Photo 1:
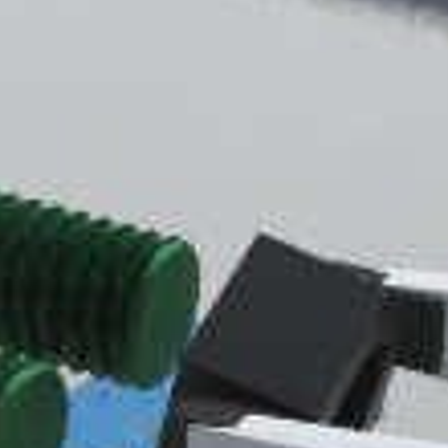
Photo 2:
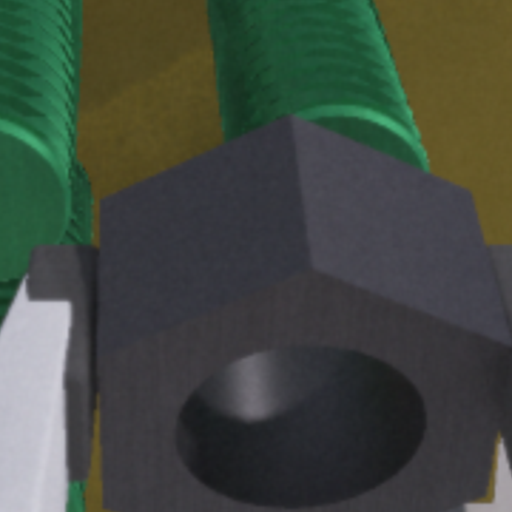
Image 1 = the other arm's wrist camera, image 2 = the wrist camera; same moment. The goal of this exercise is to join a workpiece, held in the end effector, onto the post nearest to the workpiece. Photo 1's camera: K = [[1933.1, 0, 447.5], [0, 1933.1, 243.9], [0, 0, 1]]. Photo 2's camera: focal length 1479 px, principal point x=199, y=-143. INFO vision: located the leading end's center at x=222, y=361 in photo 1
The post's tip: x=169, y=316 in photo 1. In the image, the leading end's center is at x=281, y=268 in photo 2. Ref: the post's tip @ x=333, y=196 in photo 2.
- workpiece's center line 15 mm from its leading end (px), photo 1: x=315, y=404
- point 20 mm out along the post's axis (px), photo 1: x=293, y=351
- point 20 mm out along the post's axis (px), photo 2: x=359, y=311
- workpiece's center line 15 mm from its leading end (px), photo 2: x=295, y=384
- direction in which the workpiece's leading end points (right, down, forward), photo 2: [-0.04, -0.53, 0.85]
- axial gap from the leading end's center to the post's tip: 11.9 mm
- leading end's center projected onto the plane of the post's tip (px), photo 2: x=271, y=202
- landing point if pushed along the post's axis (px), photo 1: x=147, y=340

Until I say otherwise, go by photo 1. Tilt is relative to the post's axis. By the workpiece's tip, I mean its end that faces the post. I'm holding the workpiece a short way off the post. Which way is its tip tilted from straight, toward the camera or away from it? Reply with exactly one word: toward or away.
toward

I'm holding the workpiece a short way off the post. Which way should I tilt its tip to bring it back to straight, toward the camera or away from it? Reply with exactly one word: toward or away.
away

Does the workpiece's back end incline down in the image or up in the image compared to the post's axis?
down

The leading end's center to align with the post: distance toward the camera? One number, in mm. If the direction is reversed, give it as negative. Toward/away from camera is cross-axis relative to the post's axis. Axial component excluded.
-5.9

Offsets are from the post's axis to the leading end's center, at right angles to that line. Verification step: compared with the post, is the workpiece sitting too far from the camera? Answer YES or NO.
NO
